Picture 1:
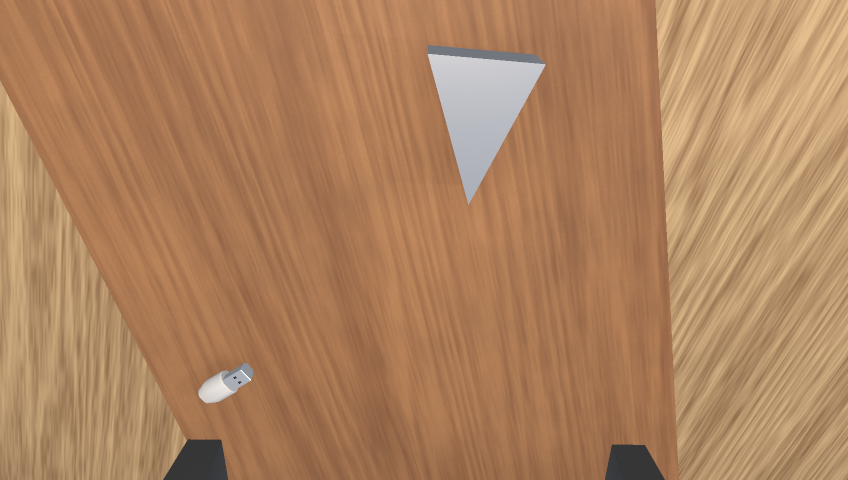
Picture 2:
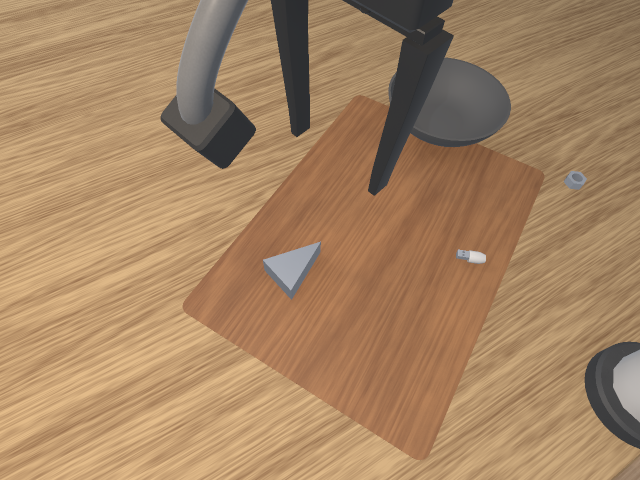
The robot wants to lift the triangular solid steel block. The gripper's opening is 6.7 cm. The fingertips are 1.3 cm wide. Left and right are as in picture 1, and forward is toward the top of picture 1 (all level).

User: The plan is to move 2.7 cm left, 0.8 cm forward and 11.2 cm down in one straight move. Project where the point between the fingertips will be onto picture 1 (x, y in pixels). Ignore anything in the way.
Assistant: (340, 194)

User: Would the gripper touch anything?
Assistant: No.
